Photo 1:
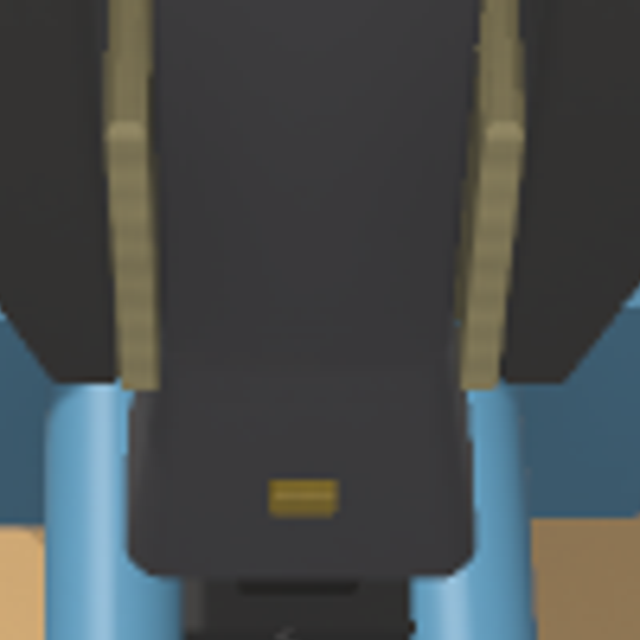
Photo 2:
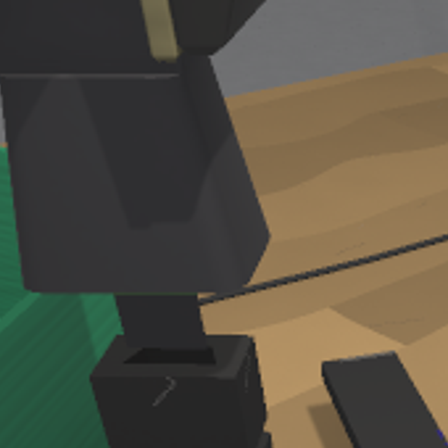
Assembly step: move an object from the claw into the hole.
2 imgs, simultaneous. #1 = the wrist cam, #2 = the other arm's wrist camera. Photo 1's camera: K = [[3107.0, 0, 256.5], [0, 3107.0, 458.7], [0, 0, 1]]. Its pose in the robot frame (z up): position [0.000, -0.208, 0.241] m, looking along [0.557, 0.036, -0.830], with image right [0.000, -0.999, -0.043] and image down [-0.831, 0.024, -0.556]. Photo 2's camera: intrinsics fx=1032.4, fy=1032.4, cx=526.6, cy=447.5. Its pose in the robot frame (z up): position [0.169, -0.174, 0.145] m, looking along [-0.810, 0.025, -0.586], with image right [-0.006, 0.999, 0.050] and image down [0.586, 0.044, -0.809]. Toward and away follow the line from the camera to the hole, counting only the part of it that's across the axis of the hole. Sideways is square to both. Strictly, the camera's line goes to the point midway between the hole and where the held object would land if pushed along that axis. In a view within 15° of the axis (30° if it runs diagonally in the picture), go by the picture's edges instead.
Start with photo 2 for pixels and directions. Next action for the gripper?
It's lined up and straight, so slide it straight in.
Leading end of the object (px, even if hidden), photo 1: [297, 560]
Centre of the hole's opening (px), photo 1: [297, 573]
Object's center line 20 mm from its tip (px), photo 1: [303, 343]
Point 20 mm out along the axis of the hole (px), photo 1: [302, 359]
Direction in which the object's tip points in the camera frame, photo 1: [0.00, 0.56, 0.83]
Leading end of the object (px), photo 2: [171, 342]
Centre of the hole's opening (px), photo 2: [173, 355]
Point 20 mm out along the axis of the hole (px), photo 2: [123, 132]
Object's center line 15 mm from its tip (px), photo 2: [133, 178]
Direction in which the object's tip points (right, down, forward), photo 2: [0.00, 0.81, 0.59]
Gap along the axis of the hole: 1.3 mm
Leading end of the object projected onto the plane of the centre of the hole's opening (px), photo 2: [174, 355]
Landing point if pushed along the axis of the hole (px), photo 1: [297, 572]
